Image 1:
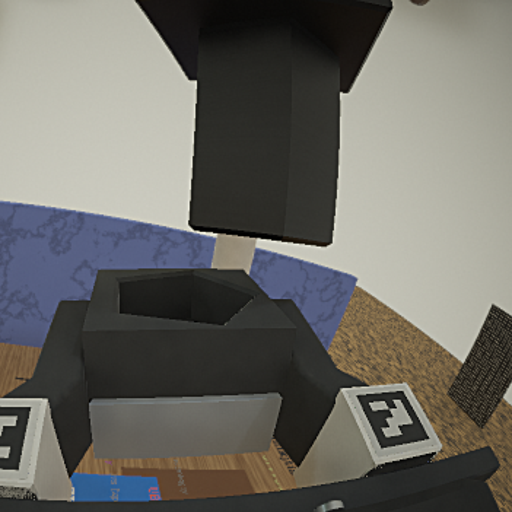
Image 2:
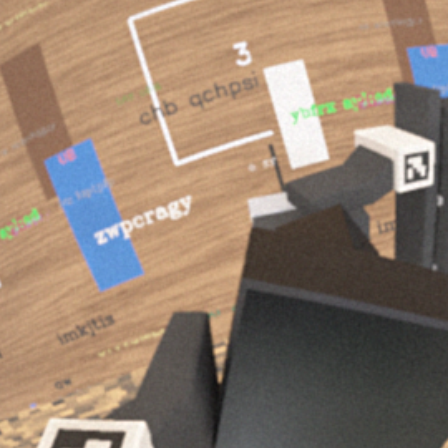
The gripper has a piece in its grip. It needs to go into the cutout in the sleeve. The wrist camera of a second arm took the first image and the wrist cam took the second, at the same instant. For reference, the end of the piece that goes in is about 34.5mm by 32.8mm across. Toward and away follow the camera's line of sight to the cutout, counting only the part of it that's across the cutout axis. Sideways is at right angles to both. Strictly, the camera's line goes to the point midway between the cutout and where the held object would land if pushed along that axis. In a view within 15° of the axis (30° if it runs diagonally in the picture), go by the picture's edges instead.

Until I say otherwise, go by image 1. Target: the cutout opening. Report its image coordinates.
x=181, y=292

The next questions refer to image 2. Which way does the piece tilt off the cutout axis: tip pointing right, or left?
Right

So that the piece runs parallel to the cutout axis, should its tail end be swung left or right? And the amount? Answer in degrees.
Right, 8°

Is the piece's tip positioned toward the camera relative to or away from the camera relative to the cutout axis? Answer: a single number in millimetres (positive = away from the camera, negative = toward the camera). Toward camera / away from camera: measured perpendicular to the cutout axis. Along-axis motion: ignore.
-17.3

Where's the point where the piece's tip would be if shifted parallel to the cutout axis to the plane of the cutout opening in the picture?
x=313, y=233

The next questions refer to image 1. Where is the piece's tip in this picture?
x=257, y=237

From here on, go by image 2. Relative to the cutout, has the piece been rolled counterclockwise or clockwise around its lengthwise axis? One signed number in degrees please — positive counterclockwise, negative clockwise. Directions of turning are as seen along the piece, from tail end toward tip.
-21

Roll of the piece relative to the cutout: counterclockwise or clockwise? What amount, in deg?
Clockwise, 21°

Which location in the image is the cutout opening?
x=319, y=274

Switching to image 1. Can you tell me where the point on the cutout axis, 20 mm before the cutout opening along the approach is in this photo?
x=183, y=209

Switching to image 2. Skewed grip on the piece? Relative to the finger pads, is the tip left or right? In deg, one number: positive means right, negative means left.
0

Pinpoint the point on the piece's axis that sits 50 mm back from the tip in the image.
x=339, y=350

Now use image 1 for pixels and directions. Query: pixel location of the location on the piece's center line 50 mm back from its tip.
x=266, y=45

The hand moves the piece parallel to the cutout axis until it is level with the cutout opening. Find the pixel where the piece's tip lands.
x=251, y=292

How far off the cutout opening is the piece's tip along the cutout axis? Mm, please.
13.9 mm

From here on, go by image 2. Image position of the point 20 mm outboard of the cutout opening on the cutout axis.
x=332, y=306

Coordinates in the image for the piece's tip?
x=323, y=252

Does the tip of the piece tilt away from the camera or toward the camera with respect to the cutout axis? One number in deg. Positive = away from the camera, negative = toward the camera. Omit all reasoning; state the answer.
6

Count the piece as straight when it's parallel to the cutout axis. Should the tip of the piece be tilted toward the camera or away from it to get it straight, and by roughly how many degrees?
Toward the camera, 6°

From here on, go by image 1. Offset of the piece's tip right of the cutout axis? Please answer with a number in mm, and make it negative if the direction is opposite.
17.3

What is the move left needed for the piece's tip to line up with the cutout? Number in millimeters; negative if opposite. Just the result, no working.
17.3
